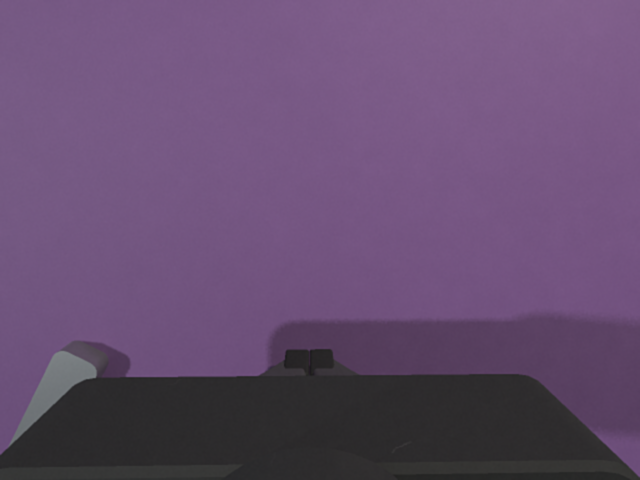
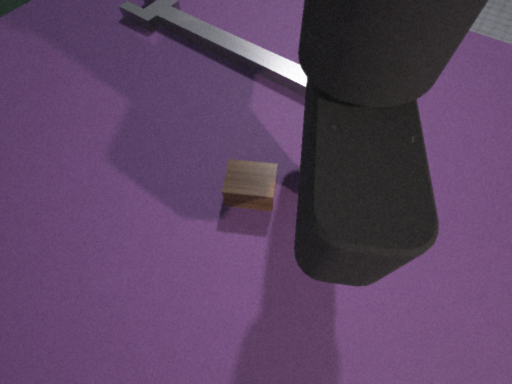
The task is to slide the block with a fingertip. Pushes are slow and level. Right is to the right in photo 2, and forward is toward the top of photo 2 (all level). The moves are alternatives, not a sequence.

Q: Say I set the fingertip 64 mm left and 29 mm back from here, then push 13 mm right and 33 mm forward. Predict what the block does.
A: It slides, and turns clockwise by about 55° (seen from above).

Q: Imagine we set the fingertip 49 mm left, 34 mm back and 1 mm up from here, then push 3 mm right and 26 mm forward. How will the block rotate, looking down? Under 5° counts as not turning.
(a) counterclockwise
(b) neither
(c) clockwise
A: b

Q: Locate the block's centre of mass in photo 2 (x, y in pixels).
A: (250, 185)

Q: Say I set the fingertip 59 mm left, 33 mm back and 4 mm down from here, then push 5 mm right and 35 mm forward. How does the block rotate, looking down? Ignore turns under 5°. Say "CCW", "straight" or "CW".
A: CW
